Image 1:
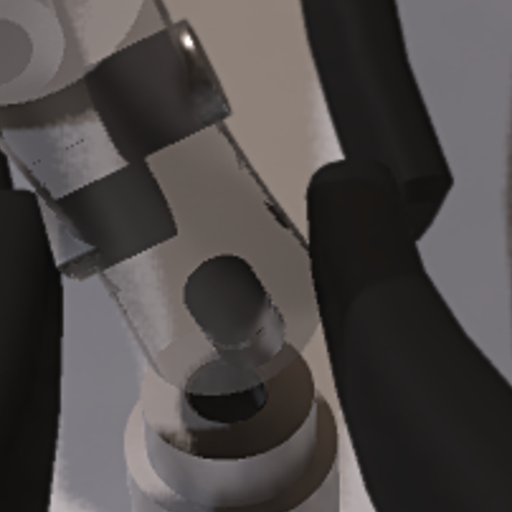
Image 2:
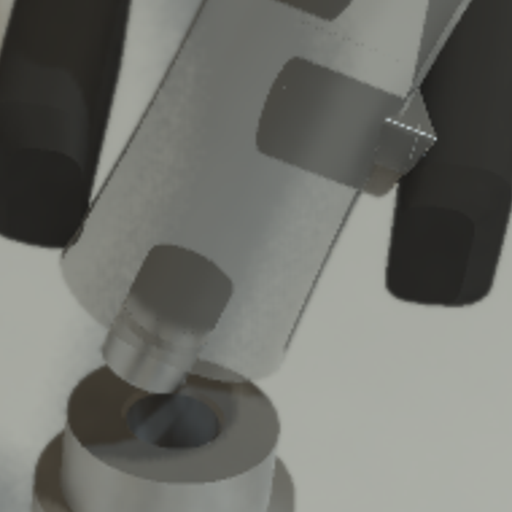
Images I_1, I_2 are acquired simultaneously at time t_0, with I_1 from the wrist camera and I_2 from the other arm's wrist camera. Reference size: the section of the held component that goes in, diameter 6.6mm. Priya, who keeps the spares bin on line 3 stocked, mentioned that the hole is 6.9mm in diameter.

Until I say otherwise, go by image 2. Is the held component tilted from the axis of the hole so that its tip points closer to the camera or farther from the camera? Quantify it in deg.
closer, 7.1°
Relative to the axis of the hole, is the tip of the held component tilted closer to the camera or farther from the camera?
closer
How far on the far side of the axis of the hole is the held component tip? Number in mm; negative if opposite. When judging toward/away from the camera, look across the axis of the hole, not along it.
-1.2
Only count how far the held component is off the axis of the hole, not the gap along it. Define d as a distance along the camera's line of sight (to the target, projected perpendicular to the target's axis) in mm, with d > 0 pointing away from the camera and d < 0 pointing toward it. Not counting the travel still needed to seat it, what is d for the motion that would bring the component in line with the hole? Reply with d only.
1.2
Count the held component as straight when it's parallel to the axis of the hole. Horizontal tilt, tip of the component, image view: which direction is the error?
Left
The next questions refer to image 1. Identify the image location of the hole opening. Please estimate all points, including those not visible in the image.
[227, 390]
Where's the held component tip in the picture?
[252, 337]
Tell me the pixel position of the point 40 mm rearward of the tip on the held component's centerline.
[72, 64]
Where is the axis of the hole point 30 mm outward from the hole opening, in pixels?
[208, 141]
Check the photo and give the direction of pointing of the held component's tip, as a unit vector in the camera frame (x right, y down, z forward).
[0.37, 0.65, 0.66]
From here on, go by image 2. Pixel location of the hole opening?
[173, 416]
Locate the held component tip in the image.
[141, 366]
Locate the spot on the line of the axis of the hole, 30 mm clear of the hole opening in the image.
[217, 54]
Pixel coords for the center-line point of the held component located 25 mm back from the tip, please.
[296, 70]
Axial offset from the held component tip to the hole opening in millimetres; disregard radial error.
5.0 mm
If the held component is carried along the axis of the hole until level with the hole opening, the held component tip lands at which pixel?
[135, 422]
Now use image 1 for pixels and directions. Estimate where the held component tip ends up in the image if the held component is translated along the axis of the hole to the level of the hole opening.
[254, 376]
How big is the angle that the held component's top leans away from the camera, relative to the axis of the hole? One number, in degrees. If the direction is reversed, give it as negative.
-9.0
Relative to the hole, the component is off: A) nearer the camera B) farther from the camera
B
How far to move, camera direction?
1.5 mm toward the camera.
